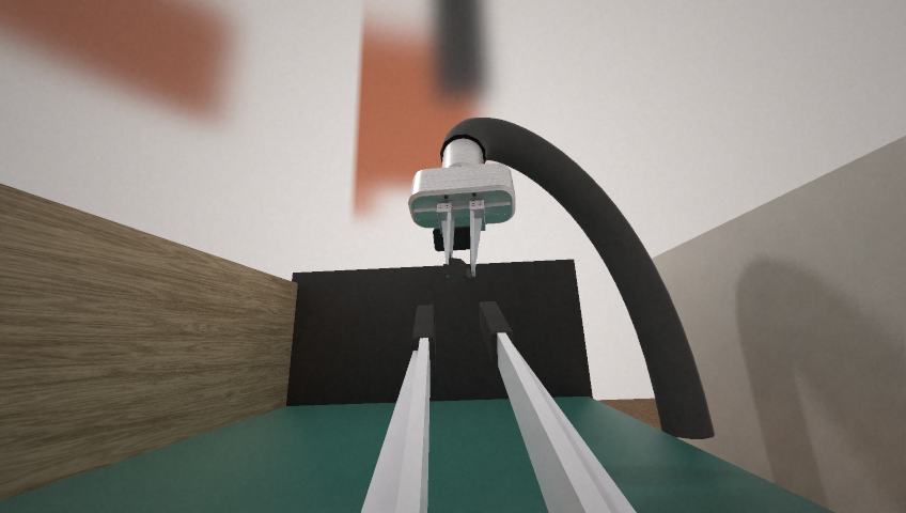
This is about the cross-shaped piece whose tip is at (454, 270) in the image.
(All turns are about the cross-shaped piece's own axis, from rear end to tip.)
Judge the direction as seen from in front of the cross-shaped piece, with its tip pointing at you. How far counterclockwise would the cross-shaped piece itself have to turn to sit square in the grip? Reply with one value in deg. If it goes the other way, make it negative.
+11

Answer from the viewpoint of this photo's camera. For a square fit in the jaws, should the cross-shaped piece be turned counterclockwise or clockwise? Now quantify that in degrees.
counterclockwise, 11 deg

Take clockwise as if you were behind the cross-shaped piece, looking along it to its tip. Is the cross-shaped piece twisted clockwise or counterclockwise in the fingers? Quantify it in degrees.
counterclockwise, 11 deg
